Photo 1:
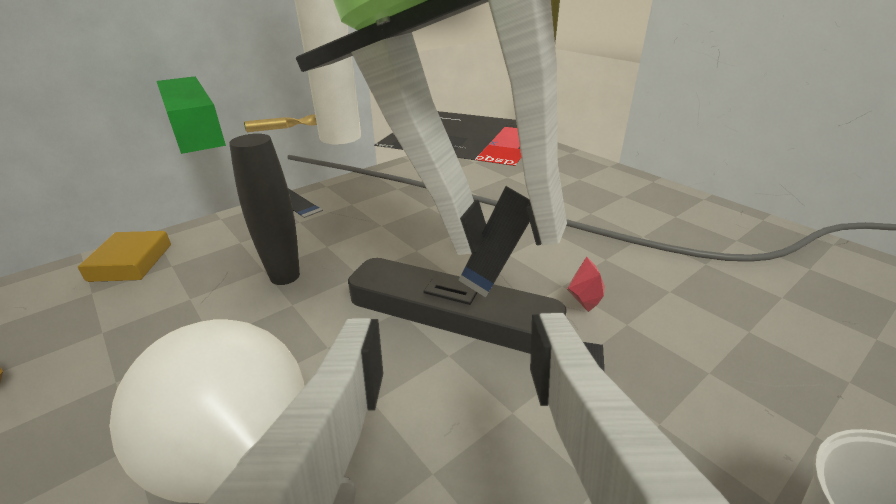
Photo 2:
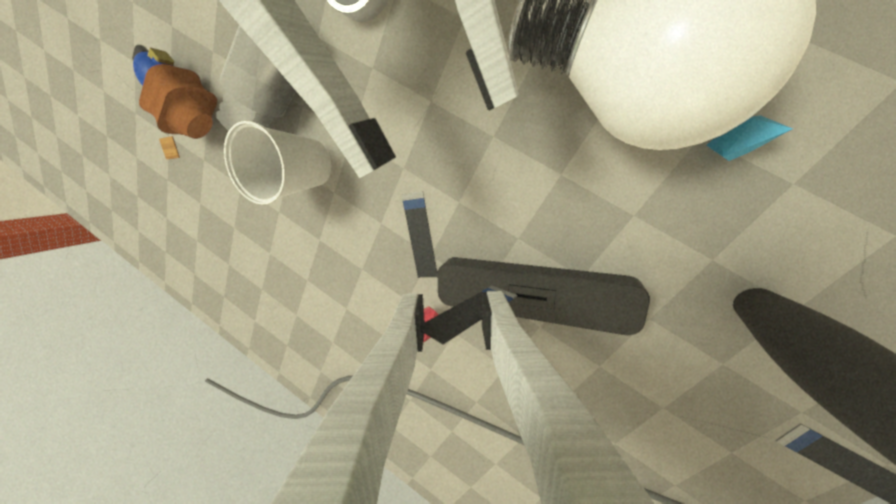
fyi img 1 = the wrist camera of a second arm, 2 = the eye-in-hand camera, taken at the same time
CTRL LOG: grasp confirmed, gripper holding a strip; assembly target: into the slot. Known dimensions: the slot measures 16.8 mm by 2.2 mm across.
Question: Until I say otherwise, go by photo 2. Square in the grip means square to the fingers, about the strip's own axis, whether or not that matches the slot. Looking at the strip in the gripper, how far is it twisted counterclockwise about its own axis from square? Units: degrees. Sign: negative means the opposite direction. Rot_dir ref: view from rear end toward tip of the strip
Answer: -6.9
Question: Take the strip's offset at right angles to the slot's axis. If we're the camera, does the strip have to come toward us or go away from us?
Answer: away from us
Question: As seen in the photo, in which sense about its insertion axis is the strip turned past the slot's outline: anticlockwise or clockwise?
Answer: clockwise
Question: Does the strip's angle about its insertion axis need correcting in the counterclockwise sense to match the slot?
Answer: Yes.
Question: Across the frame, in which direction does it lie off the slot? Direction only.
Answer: left
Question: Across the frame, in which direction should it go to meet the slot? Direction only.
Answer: right
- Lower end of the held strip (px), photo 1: (472, 288)
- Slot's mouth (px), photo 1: (450, 289)
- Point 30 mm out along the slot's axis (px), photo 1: (450, 240)
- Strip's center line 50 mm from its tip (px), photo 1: (514, 210)
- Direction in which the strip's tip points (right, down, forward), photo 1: [-0.31, 0.69, 0.66]
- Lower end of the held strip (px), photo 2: (504, 291)
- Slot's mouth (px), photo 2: (531, 297)
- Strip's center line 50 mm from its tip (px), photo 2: (441, 327)
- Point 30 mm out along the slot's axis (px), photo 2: (525, 325)
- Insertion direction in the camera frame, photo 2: [0.34, -0.30, 0.89]
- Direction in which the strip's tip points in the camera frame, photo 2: [0.66, -0.21, 0.72]
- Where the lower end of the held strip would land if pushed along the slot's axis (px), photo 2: (506, 284)
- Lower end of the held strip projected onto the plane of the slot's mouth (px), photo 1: (471, 303)
